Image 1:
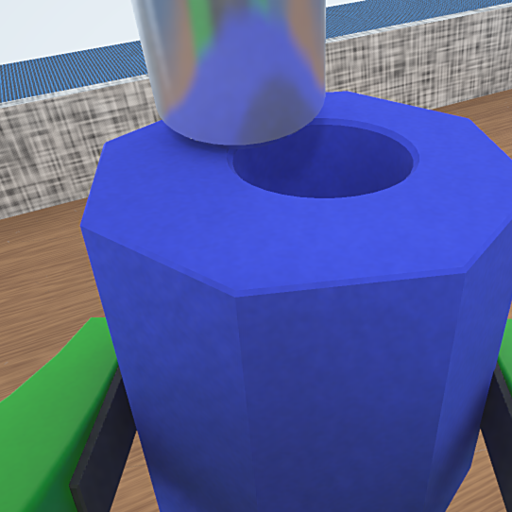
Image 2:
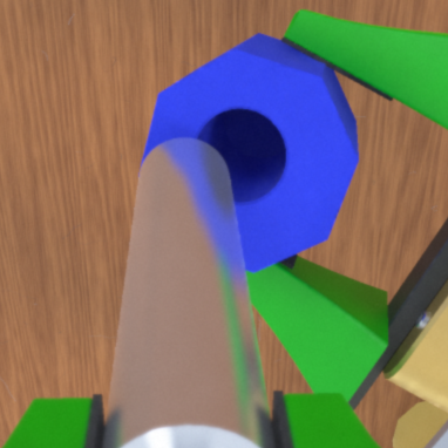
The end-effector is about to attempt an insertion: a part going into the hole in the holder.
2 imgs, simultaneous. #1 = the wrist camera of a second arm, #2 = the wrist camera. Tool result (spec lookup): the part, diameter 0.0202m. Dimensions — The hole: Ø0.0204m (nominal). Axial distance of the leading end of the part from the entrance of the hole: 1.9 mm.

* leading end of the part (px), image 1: [242, 109]
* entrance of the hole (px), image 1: [323, 153]
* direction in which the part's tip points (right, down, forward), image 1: [-0.01, 0.66, 0.76]
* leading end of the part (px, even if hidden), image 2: [184, 180]
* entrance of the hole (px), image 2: [239, 157]
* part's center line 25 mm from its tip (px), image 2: [184, 224]
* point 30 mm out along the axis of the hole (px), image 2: [218, 193]
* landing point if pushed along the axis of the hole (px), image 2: [185, 177]
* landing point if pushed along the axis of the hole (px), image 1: [244, 124]

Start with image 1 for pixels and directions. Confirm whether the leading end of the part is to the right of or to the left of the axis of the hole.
left

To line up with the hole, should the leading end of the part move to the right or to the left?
right

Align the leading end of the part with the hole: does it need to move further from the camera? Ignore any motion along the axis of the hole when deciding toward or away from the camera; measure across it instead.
no

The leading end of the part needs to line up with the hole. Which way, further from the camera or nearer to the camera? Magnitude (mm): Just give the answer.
9 mm nearer

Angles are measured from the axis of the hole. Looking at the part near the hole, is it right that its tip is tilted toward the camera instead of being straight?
No

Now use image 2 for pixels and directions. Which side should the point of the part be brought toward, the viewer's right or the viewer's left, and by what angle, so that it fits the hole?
The viewer's right, 11°

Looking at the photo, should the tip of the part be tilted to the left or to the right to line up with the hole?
To the right.
